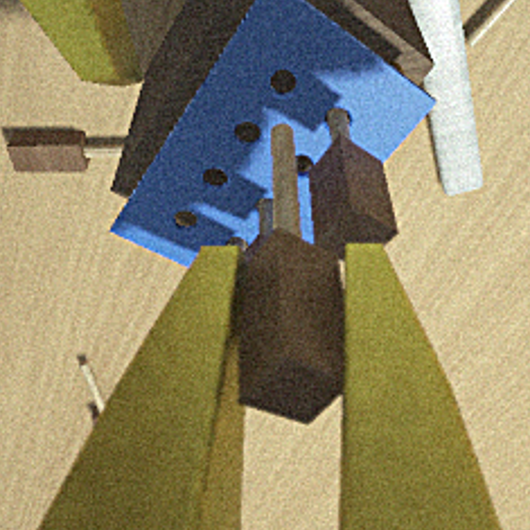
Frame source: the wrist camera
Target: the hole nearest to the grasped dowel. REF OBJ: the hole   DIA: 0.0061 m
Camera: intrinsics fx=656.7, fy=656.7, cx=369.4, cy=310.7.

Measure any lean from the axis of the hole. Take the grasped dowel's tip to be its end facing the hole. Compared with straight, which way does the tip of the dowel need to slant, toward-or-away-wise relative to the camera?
Away from the camera
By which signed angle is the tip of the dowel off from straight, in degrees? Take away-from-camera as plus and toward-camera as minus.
-2°
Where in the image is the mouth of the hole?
[283, 84]
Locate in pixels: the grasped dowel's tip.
[282, 131]
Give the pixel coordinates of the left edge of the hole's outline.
[269, 84]
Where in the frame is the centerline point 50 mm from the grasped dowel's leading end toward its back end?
[291, 310]
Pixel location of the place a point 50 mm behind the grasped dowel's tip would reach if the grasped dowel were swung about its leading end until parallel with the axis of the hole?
[287, 300]
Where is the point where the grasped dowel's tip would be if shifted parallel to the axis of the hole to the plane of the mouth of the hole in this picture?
[280, 83]
